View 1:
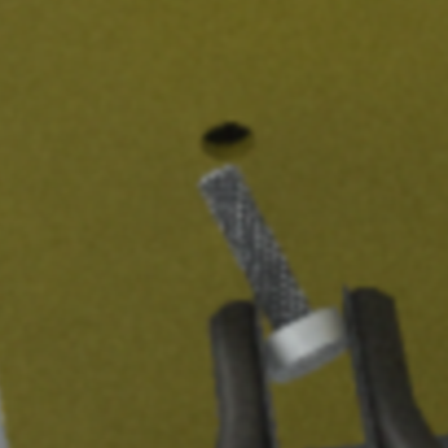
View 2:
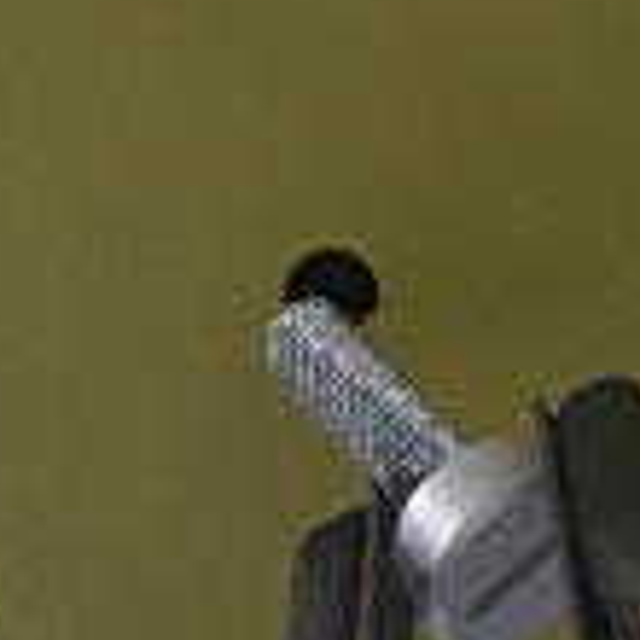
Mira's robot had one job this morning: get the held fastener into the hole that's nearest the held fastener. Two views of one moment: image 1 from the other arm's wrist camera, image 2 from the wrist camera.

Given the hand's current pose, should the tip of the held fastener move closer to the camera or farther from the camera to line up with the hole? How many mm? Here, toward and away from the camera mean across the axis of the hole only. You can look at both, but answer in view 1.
Farther, 0.1 mm

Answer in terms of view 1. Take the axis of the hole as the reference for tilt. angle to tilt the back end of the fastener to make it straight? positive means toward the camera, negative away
+28.7°

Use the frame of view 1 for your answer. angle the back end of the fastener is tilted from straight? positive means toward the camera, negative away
-28.7°

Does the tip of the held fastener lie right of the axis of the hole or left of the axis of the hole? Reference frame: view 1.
Left

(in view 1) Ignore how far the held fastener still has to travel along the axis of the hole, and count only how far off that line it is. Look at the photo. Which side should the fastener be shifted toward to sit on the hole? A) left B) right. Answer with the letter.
B

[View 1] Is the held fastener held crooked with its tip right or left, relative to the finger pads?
Left
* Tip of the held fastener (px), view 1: (217, 175)
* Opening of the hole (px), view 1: (228, 141)
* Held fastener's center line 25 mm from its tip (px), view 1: (304, 344)
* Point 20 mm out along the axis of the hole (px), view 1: (243, 253)
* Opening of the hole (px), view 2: (330, 297)
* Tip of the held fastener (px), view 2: (302, 336)
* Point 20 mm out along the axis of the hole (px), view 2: (313, 397)
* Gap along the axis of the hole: 6.0 mm
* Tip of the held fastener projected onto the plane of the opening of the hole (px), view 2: (307, 308)
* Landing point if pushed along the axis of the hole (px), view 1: (213, 143)

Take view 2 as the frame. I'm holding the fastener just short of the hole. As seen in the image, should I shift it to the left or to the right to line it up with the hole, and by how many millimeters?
To the right, 1.5 mm

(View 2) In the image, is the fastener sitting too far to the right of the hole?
No
